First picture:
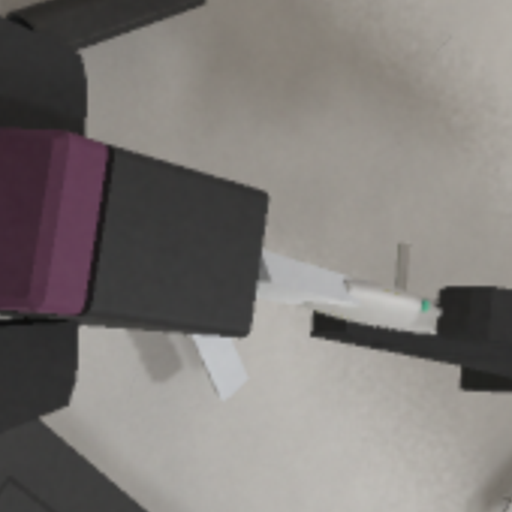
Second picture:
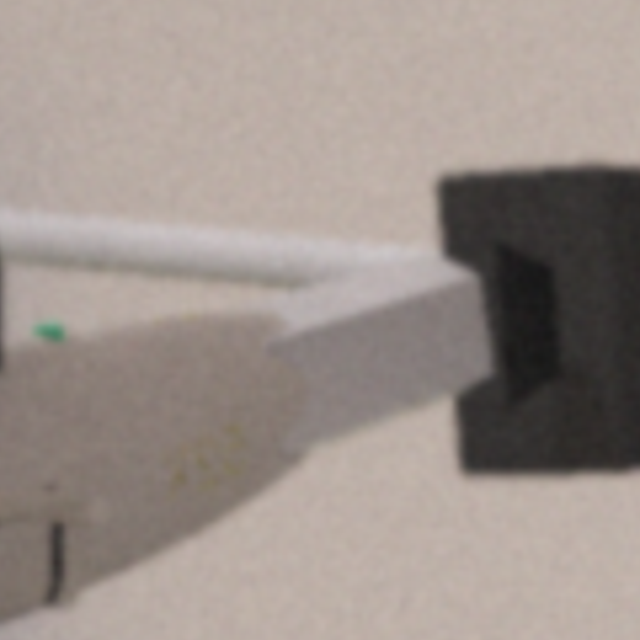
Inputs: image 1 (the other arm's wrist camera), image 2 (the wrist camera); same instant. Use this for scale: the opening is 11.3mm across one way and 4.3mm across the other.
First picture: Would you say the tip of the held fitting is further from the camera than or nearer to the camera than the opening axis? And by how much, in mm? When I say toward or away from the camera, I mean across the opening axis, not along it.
0.0 mm
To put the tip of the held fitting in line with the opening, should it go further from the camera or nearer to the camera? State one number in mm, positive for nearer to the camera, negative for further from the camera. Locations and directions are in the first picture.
0.0
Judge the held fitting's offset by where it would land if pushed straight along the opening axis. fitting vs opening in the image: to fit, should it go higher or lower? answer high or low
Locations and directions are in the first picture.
low
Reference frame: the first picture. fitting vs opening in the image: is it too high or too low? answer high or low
high
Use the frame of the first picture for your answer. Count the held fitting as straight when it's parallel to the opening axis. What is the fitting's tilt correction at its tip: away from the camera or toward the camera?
The tip needs 10° away from the camera.
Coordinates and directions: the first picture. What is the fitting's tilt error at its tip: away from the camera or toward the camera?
The tip is off by 10° toward the camera.
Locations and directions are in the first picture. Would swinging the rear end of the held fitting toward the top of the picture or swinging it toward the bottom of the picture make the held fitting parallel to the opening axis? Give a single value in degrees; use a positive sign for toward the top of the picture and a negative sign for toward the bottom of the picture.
2
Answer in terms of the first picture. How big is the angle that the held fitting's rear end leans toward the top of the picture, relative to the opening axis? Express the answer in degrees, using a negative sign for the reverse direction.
-2
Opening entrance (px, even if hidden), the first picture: [168, 258]
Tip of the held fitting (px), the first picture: [228, 264]
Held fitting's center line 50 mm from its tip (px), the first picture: [420, 317]
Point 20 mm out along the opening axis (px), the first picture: [303, 286]
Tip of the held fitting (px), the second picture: [465, 324]
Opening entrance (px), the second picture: [528, 323]
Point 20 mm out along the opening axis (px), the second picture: [335, 330]
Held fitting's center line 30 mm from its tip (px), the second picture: [133, 439]
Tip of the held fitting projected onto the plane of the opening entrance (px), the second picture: [536, 321]
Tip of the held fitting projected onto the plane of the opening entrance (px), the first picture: [169, 252]
